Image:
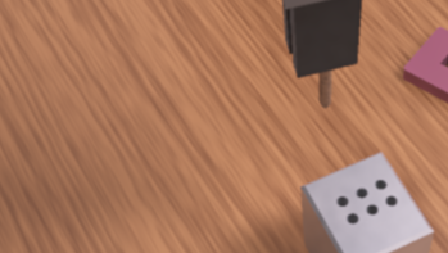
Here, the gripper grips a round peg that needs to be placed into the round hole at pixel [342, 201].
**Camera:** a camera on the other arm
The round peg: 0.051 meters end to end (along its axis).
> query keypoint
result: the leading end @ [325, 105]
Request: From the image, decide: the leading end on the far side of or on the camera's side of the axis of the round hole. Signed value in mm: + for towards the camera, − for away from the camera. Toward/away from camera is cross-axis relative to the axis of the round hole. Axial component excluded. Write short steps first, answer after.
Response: Leading end at [325, 105], round hole at [342, 201]
Gap along the axis ≈ 30.6 mm
Pushed straight in, it lands at [326, 155]
Its miss has a component of 46.4 px away from the camera
Scale that way ≈ 2.32 px/mm
Offset = 46.4 / 2.32 = 20.0 mm
Final answer: -20.0
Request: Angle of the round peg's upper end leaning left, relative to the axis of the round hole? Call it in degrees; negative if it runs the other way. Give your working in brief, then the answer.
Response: Leading end at [325, 105]
10 mm back along its center line: [325, 89]
If it were straight, that would be at [324, 86]
The difference has a component of 0.4 px right
At about 3.06 px/mm, that's 0.4 / 3.06 = 0.1 mm
Its upper end leans asin(0.1 / 10) = 1° that way, so its leading end points left
Final answer: -1
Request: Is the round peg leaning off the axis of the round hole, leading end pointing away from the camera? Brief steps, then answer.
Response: If it were straight, the round peg would be seen about 37° from end-on
It's seen about 31° from end-on
Its upper end leans 37 - 31 = 6° towards the camera, so its leading end points away from the camera
Final answer: Yes
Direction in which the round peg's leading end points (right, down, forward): [-0.01, 0.43, 0.90]
